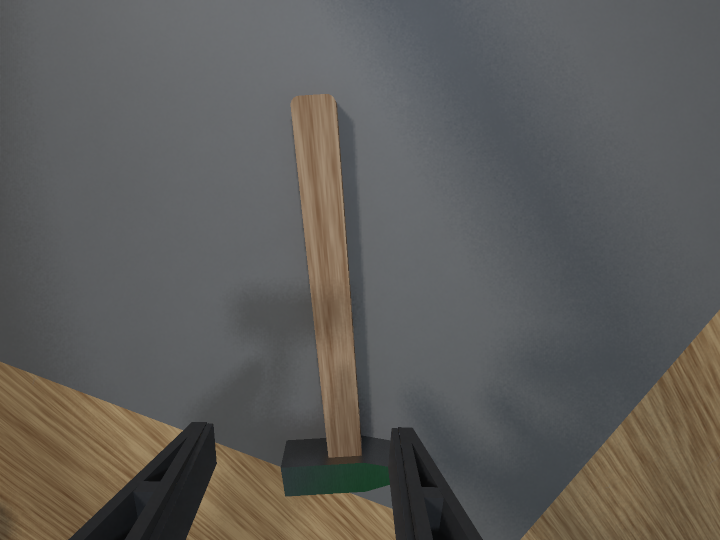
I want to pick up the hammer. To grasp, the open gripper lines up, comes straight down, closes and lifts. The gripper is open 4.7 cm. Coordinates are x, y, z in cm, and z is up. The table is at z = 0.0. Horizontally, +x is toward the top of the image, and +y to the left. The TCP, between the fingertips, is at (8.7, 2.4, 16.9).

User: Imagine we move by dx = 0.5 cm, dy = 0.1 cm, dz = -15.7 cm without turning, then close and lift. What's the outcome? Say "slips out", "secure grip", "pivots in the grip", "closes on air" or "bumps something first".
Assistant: pivots in the grip

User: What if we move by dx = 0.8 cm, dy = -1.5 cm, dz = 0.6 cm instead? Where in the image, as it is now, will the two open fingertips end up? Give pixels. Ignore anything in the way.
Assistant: (262, 434) and (450, 438)

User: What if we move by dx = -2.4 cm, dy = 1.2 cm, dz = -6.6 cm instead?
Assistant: (243, 379) and (349, 382)

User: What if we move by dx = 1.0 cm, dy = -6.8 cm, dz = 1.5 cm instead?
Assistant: (489, 451) and (689, 455)

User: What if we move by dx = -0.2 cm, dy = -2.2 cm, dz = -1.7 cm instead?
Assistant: (306, 406) and (456, 410)

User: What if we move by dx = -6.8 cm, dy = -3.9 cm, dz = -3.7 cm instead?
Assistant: (358, 509) and (471, 511)

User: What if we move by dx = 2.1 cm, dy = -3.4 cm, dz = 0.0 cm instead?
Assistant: (339, 376) and (522, 381)

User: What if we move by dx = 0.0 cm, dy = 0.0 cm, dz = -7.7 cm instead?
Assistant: (270, 318) and (374, 321)
